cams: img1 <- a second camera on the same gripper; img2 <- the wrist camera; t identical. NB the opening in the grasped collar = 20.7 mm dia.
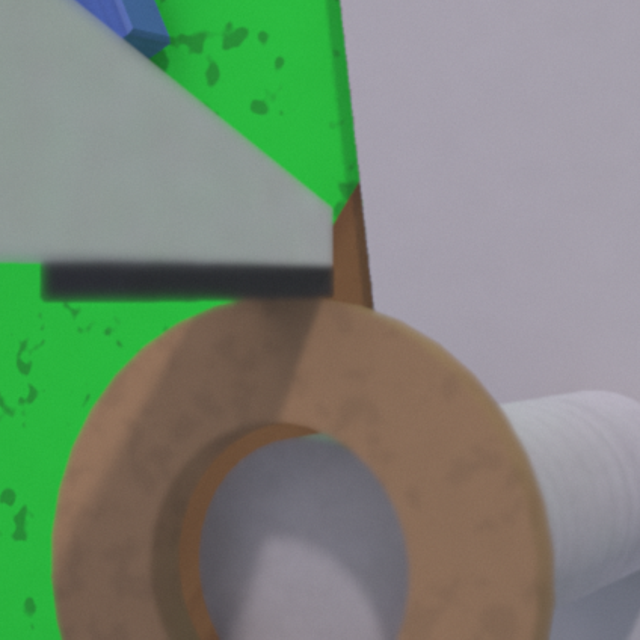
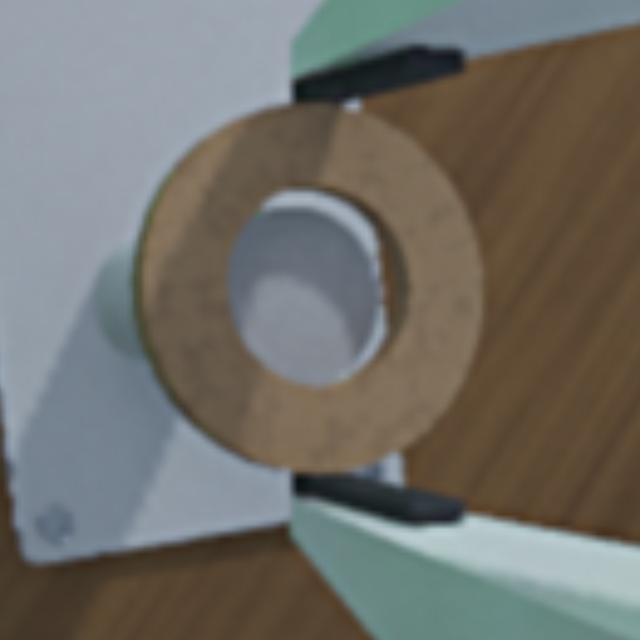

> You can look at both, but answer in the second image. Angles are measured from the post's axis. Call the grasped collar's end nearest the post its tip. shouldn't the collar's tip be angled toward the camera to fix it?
no
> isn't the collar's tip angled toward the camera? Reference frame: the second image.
yes
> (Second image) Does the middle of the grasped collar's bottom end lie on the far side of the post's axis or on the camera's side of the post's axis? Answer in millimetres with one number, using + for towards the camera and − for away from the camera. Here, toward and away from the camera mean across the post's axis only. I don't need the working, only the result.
-0.6
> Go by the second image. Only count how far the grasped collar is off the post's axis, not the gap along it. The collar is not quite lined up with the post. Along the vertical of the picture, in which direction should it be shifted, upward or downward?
Downward
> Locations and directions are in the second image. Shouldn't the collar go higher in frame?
No
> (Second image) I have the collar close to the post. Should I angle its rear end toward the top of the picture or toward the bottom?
Bottom
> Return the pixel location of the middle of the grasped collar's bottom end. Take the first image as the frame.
(299,563)
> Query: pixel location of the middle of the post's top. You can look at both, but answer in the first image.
(308,572)
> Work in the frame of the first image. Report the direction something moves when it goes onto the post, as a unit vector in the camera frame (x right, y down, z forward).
[0.54, 0.00, 0.84]
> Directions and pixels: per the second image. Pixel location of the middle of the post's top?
(293,299)
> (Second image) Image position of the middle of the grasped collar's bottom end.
(305,289)
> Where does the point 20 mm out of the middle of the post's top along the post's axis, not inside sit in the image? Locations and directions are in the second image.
(361,299)
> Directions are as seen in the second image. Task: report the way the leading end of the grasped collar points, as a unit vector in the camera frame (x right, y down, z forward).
[-0.43, 0.07, 0.90]
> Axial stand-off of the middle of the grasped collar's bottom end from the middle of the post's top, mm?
2.2 mm
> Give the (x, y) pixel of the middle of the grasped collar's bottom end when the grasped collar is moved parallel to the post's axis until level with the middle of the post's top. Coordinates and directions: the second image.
(298,289)
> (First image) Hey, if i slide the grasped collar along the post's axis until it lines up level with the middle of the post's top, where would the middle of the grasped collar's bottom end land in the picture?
(315,558)
